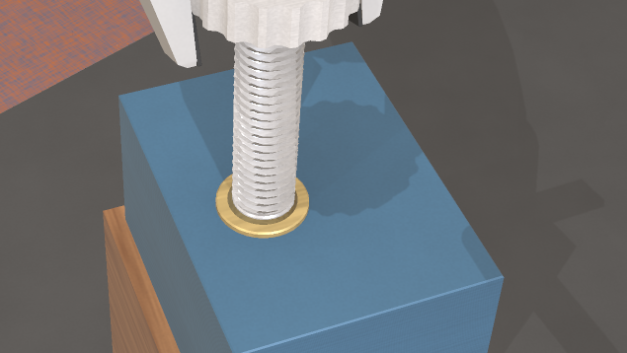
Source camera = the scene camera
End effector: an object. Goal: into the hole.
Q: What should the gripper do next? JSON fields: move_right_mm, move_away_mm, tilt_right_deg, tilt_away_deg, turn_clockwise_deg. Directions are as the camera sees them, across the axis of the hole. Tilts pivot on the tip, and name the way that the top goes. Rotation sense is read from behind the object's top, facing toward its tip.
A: {"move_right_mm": -0.1, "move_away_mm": -0.1, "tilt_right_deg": 0, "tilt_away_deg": 0, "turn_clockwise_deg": 0}
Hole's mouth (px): (262, 198)
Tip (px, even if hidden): (263, 197)
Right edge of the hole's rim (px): (297, 199)
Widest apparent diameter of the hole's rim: 70 px
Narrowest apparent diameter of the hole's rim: 51 px
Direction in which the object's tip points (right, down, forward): [-0.05, 0.74, 0.67]
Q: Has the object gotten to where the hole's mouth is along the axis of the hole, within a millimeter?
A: Yes
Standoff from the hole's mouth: 0.2 mm
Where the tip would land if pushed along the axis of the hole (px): (263, 198)
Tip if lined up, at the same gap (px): (262, 197)
